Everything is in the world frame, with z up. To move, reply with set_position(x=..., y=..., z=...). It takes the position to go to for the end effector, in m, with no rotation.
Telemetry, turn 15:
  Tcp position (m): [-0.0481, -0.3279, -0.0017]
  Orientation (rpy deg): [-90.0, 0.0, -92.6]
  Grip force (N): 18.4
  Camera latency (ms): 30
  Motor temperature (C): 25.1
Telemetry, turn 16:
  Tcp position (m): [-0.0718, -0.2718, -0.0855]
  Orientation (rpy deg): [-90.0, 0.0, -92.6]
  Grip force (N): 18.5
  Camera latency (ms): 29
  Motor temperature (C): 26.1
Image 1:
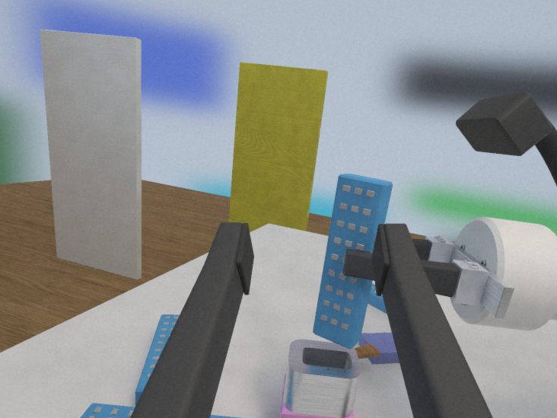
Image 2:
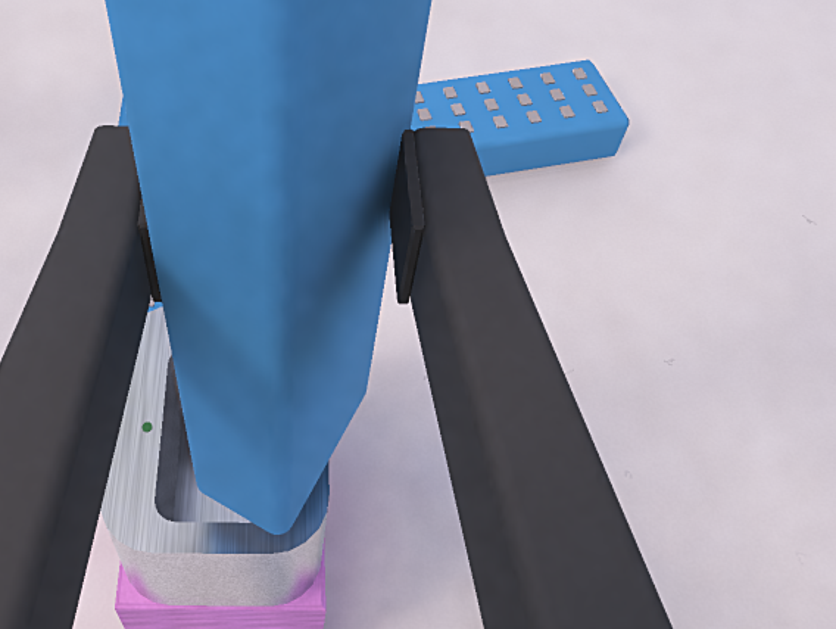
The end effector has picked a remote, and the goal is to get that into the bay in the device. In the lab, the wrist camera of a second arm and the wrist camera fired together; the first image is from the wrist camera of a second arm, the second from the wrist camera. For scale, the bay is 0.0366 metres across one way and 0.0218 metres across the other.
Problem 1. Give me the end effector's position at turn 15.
[-0.0481, -0.3279, -0.0017]
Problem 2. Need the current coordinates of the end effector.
[-0.0718, -0.2718, -0.0855]
